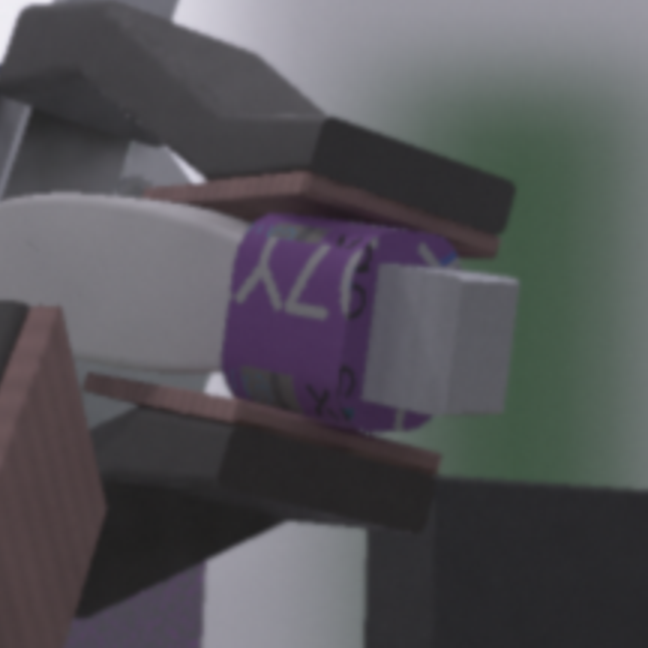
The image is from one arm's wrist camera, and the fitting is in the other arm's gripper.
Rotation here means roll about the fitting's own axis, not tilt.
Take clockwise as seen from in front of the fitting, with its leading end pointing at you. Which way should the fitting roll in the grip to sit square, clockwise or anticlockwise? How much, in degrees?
12° clockwise
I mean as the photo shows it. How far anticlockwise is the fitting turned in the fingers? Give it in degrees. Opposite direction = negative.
12
